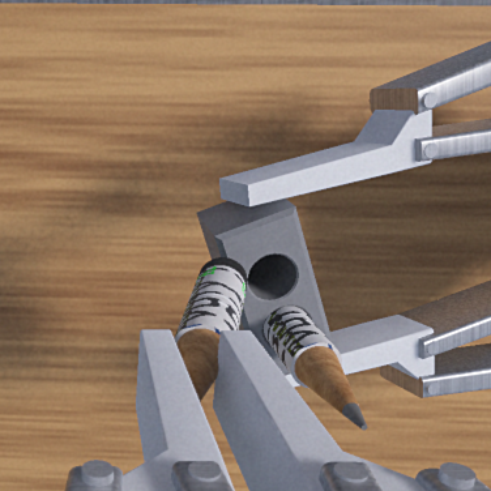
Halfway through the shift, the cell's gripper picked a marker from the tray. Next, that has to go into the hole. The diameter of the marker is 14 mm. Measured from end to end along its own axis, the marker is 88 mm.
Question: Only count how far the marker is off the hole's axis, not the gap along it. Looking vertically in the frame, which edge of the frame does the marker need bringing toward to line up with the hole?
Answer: The bottom edge
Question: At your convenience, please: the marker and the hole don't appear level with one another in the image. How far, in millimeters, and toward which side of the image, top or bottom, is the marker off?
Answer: Toward the top, 1 mm
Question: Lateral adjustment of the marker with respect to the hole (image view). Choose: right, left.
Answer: Right
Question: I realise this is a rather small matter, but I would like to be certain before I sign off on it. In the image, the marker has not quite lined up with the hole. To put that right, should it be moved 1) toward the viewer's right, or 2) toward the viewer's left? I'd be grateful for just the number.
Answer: 1
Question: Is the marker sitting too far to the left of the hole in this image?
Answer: Yes
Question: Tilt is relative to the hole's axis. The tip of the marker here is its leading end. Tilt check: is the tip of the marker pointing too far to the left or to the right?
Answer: right
